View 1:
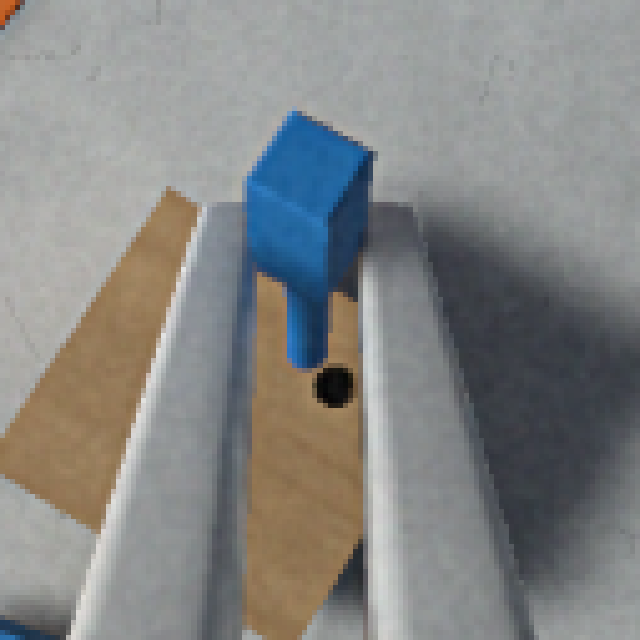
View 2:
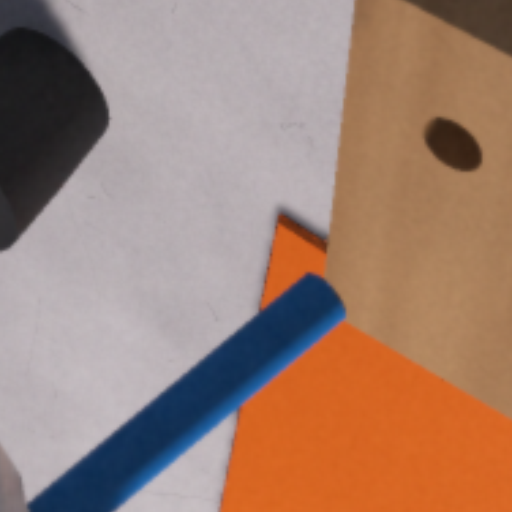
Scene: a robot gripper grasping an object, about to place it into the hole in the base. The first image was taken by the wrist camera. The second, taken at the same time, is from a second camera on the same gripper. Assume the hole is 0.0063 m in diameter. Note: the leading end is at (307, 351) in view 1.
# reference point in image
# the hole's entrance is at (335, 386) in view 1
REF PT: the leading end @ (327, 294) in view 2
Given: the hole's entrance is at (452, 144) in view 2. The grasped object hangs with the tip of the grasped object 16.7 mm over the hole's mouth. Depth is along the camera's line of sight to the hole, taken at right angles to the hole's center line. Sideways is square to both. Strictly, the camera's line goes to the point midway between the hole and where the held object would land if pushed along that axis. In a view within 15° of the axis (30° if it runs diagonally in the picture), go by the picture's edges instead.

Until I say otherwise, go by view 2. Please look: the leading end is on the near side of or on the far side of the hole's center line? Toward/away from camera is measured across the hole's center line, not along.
Far side

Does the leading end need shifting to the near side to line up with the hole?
Yes

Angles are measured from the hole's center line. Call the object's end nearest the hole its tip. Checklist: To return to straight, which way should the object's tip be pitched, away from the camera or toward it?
The tip should be pitched 12° away from the camera.

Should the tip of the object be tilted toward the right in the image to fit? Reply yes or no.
no

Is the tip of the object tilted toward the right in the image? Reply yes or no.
yes
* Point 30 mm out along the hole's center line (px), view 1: (338, 389)
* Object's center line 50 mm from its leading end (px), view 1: (309, 218)
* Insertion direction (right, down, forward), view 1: [-0.11, 0.18, 0.98]
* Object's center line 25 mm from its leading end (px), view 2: (115, 470)
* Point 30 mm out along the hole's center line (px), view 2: (263, 370)
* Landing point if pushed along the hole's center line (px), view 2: (427, 175)
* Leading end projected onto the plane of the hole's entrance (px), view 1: (308, 353)
